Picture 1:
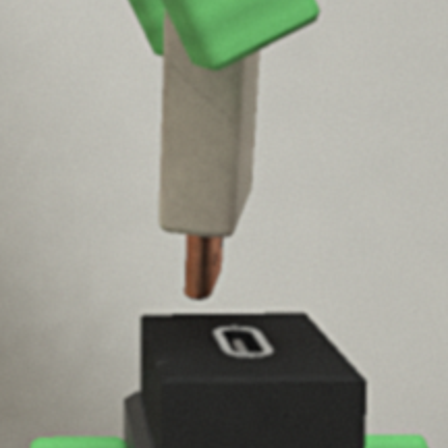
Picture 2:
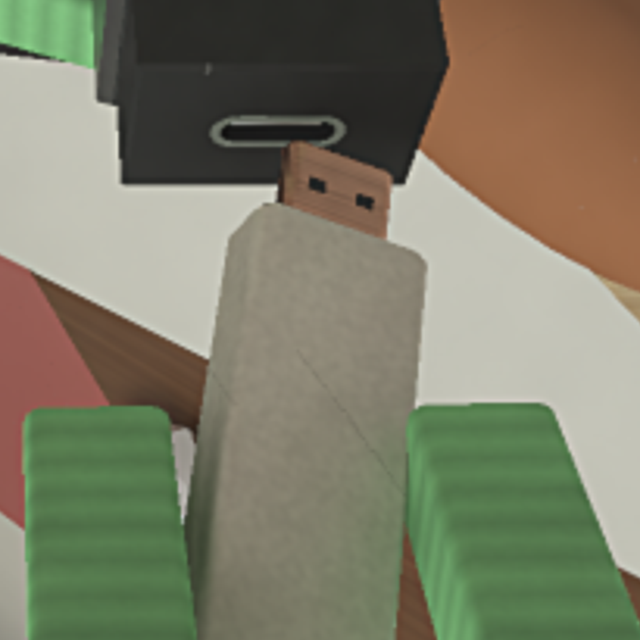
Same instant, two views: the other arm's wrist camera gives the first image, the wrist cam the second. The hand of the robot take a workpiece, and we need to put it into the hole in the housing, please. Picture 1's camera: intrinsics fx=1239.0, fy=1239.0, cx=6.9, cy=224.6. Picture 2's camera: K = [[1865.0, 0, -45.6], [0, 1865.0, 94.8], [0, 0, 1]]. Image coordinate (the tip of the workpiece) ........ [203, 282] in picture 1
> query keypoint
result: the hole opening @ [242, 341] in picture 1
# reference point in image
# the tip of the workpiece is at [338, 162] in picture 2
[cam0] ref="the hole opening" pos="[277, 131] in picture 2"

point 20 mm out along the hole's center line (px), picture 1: [245, 116]
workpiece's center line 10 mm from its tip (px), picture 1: [207, 179]
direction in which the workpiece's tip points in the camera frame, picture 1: [0.02, 0.93, 0.37]
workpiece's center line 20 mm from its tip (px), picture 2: [307, 414]
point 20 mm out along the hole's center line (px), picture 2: [305, 376]
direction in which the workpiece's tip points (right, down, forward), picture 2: [0.21, -0.81, 0.54]
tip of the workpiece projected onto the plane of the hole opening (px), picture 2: [330, 108]
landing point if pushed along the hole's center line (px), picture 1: [202, 332]
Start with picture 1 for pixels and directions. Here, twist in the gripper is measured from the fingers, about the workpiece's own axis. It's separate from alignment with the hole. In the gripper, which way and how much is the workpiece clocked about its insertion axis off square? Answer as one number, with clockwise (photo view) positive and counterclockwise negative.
18°
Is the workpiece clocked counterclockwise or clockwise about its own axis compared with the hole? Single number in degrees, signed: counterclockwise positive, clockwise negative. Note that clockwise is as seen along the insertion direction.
-17
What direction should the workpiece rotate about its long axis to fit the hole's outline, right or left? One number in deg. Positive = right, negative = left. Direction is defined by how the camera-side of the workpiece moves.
+17
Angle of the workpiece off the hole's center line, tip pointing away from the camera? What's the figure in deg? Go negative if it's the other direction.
+12
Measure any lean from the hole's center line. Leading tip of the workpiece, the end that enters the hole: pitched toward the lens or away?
Away
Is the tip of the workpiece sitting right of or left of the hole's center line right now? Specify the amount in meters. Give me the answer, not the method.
0.0035 m left
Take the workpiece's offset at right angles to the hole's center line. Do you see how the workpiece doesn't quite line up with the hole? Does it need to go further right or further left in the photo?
It needs to go further right.
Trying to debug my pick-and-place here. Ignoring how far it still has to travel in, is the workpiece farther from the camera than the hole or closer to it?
Farther
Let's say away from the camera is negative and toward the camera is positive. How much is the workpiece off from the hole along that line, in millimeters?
-3.0 mm
